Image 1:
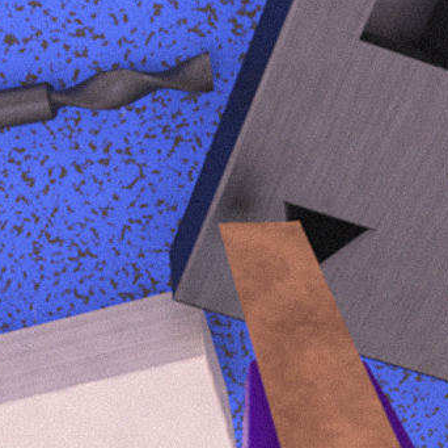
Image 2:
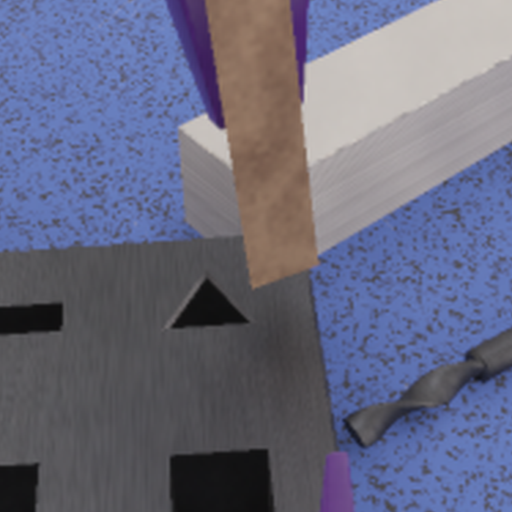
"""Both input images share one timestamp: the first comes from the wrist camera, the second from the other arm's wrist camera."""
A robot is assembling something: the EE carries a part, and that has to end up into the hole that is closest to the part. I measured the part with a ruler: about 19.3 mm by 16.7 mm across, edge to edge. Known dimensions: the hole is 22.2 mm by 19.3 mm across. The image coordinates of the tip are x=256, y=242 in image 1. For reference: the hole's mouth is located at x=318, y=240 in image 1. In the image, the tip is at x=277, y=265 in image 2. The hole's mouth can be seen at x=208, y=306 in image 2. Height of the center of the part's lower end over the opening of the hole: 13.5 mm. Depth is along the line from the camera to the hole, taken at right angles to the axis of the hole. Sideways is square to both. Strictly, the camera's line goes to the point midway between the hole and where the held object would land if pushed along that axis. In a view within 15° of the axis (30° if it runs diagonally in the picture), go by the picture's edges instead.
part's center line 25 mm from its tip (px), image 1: x=278, y=304
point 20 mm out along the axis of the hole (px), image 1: x=335, y=276
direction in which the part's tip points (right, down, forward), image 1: [-0.04, -0.54, 0.84]
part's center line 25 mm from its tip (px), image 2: x=266, y=188
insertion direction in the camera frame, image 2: [0.02, 0.70, 0.71]
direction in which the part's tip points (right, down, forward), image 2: [0.13, 0.76, 0.64]
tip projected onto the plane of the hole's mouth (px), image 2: x=277, y=301
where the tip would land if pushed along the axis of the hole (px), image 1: x=249, y=220
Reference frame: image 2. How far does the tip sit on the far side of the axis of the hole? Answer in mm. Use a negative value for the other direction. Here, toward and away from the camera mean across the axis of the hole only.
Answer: 1.1
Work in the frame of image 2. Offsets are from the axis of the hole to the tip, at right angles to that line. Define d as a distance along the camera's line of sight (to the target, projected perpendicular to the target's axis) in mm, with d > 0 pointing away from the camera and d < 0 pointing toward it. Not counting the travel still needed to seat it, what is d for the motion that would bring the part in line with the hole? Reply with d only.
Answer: -1.1
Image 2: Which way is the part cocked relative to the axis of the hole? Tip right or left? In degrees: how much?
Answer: 6° right
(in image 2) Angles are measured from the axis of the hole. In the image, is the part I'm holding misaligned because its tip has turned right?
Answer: Yes
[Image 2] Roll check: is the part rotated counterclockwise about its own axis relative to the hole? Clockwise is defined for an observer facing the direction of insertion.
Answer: yes
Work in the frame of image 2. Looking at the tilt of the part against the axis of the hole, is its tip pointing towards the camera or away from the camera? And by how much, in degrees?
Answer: 6° towards
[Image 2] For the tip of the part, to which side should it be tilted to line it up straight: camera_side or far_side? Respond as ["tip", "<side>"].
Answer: ["tip", "far_side"]
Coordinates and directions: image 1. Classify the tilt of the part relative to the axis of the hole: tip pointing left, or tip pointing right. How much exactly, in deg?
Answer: 0°
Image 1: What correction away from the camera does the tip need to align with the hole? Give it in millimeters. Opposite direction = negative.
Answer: 12.7
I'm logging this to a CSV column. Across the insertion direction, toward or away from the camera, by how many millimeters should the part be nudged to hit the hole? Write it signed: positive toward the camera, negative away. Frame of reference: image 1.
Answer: -12.7
